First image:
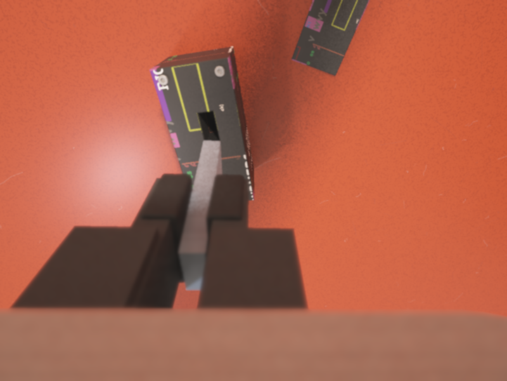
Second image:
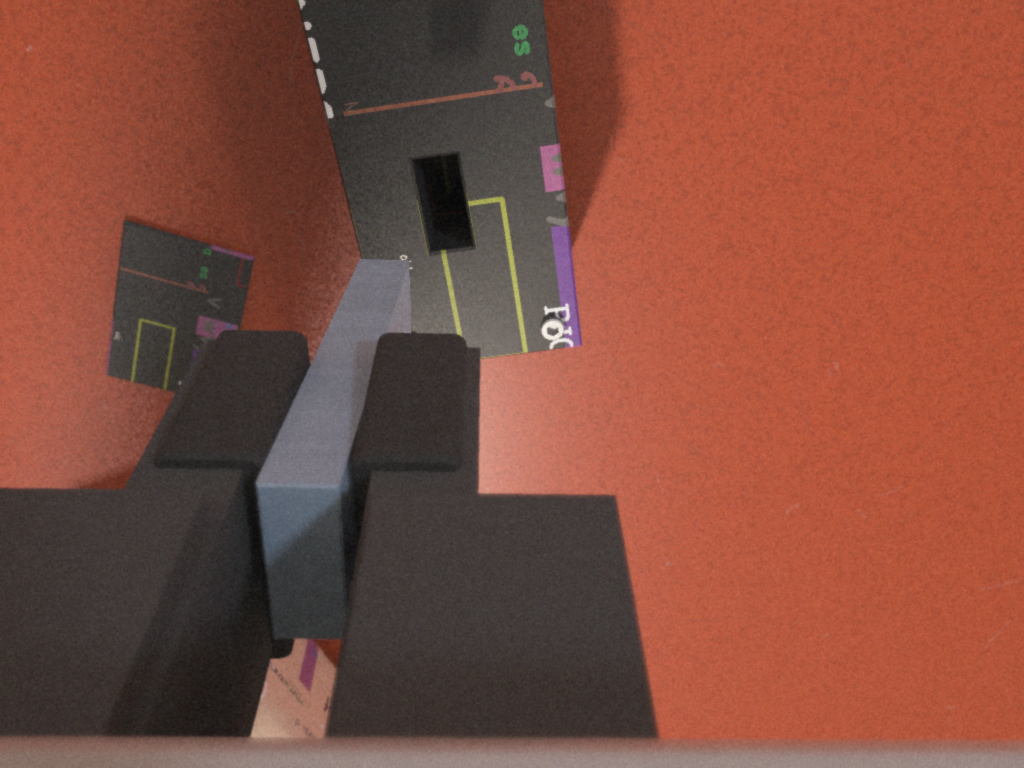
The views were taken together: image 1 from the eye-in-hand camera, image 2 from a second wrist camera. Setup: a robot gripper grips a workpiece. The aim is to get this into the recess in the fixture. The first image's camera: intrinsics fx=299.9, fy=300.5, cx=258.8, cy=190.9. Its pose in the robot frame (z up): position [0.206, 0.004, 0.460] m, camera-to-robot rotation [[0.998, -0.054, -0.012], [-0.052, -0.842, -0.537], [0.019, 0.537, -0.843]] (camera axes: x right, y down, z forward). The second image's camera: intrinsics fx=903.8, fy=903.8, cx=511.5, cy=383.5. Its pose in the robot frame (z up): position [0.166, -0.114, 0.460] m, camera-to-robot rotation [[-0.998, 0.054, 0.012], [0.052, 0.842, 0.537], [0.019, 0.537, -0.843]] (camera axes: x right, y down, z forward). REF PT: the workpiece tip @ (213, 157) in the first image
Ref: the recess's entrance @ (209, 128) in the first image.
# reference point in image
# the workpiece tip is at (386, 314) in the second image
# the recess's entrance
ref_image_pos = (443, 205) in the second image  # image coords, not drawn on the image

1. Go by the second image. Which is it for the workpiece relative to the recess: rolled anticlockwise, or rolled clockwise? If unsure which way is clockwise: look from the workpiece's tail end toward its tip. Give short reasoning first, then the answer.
Across its tip, its midline runs from (362, 313) to (410, 314)
Matched to the recess, that would run from (363, 317) to (410, 311)
So it's rolled about 10° clockwise
Final answer: Clockwise
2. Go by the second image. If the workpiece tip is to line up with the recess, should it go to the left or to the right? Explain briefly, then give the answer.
Tip at (386, 314), recess at (443, 205)
Gap along the axis ≈ 39.1 mm
Pushed straight in, it lands at (407, 213)
Its miss has a component of 33.8 px to the left
Scale that way ≈ 5.52 px/mm
Offset = 33.8 / 5.52 = 6.1 mm
Final answer: Right
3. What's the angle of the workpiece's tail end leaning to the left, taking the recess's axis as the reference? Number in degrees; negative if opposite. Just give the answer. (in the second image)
+2
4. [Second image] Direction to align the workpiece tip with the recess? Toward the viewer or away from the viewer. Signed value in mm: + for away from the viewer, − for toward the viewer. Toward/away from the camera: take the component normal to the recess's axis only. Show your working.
The second image: tip at (386, 314), recess at (443, 205)
The first image: tip at (213, 157), recess at (209, 128)
Let g be the gap along the axis, d the offset away from the second image's camera, and s the offset to the right in the second image
s ≈ -6.1 mm
In the second image it looks 16.7 mm out along the axis: 0.37 g + 0.93 d + 0.05 s = 16.7
In the first image it looks 11.1 mm out along the axis: 0.38 g - 0.91 d + 0.17 s = 11.1
Solving: g = 38.8 mm, d = 2.9 mm
Final answer: -2.9
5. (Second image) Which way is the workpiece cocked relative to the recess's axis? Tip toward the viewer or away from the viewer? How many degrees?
Away, 6 degrees
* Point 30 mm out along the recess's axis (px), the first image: (201, 152)
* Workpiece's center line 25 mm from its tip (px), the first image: (207, 194)
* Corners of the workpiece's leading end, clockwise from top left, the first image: (203, 140), (220, 140), (222, 173), (206, 173)
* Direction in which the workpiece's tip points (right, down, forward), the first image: [-0.03, -0.63, 0.78]
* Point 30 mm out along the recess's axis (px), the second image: (434, 277)
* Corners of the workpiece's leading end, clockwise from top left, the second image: (360, 258), (409, 259), (411, 366), (365, 365)
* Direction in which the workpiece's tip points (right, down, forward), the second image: [0.00, -0.44, 0.90]
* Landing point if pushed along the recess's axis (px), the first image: (221, 125)
